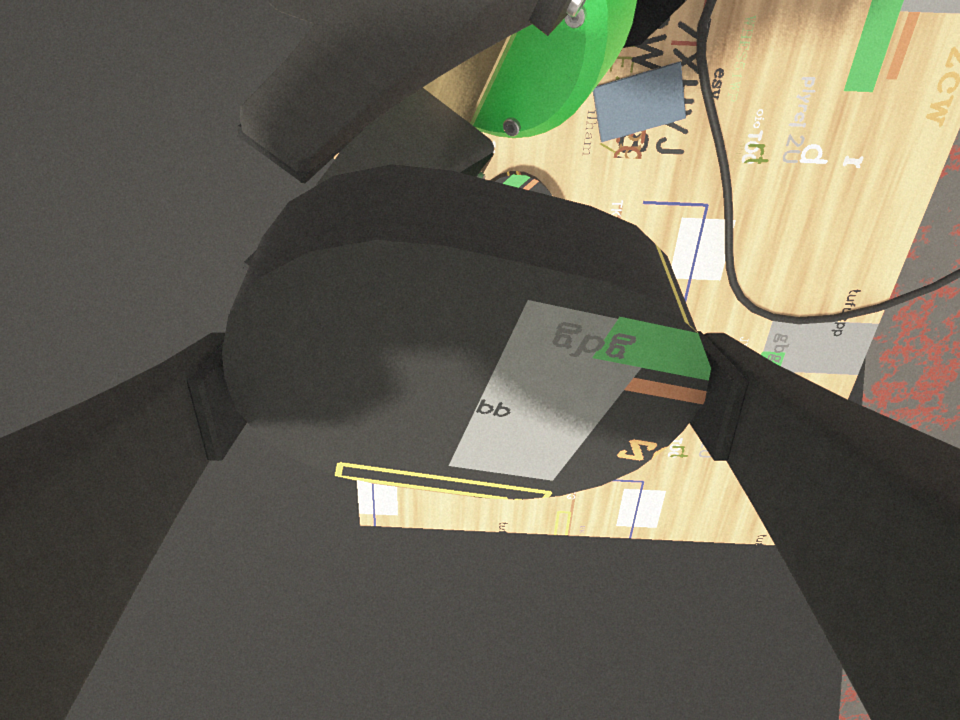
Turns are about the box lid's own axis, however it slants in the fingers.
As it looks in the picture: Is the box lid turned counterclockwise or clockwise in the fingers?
clockwise

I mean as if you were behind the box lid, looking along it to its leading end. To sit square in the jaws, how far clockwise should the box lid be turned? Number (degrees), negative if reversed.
-15.3

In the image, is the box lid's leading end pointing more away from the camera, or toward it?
away
